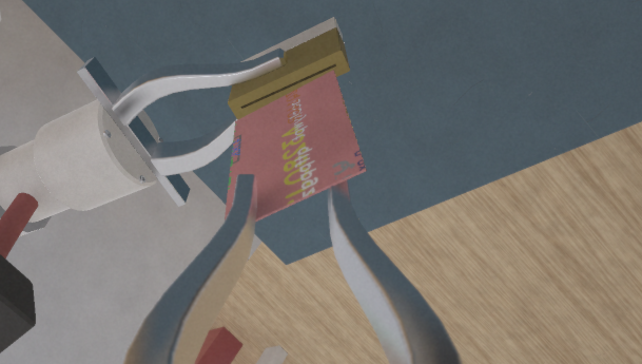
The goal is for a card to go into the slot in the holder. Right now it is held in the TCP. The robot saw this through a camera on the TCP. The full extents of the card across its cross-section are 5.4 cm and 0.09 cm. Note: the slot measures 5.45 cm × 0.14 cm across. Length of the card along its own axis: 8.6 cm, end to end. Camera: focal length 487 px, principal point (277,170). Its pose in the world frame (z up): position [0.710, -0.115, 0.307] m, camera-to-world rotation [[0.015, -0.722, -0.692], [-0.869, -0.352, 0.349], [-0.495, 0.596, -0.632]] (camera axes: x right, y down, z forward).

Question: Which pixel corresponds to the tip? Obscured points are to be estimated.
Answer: (283,96)

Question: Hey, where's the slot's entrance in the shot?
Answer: (287,87)

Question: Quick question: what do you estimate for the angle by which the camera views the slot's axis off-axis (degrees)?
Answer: 24 deg

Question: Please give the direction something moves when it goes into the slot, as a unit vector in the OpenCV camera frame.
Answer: [0.04, -0.56, 0.83]

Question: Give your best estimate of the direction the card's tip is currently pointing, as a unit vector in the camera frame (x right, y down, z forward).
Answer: [-0.02, -0.54, 0.84]

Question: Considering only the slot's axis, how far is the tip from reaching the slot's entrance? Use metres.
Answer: 0.0185 m

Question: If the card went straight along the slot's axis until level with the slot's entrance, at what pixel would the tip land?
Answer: (284,81)

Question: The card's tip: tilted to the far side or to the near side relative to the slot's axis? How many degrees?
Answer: far side, 1 deg

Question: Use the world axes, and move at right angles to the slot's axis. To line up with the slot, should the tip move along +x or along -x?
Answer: -x

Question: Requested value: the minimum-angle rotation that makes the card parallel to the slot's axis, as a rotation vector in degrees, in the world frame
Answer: [-3, -1, 0]

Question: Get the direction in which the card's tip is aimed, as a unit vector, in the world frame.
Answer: [-0.19, 0.50, -0.84]

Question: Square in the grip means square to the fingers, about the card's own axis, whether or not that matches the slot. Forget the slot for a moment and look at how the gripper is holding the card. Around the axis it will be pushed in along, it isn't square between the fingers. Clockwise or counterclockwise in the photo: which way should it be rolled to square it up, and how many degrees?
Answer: clockwise, 28 degrees

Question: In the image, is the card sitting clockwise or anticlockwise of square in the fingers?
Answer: anticlockwise

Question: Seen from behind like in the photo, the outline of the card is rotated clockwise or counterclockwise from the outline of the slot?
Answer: counterclockwise

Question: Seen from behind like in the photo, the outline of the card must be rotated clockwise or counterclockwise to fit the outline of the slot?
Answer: clockwise

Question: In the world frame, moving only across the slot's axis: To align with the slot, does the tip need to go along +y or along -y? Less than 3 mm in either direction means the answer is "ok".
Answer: ok

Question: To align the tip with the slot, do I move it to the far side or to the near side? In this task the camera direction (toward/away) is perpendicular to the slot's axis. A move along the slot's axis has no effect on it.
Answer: far side

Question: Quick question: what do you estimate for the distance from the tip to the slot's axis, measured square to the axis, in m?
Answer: 0.0036 m
